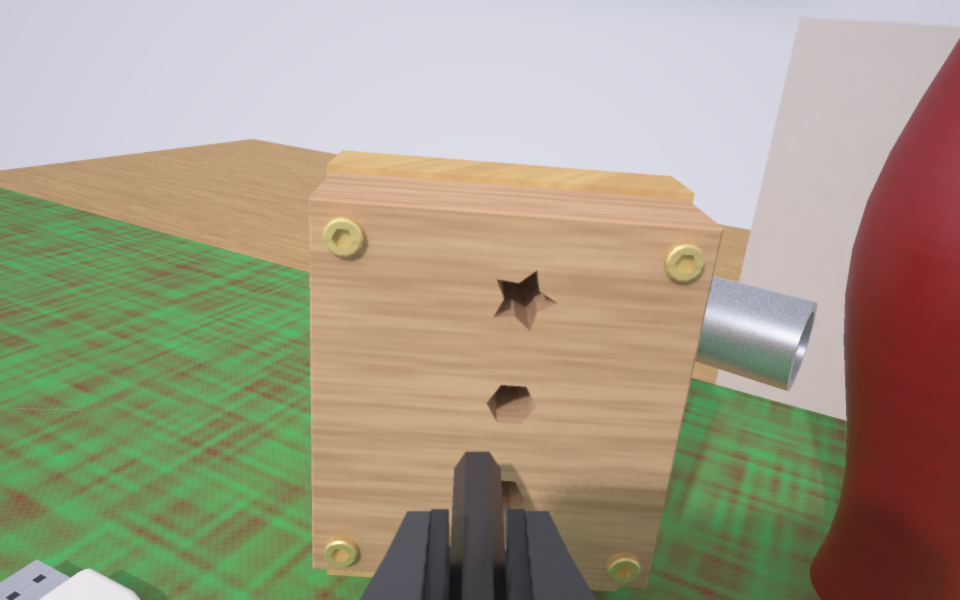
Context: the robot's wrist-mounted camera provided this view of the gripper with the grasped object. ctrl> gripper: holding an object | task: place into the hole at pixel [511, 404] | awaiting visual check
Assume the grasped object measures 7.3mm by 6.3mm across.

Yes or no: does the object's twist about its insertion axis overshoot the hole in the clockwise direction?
No
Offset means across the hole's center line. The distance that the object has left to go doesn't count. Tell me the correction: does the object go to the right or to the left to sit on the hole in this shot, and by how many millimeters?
To the right, 6 millimeters
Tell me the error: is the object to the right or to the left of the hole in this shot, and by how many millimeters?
To the left, 6 millimeters
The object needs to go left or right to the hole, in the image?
Right
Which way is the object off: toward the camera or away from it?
Away from the camera, 5 mm.
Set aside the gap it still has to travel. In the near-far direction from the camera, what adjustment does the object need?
Move it nearer the camera.
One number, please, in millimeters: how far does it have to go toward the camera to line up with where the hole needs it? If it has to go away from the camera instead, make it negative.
+5 mm
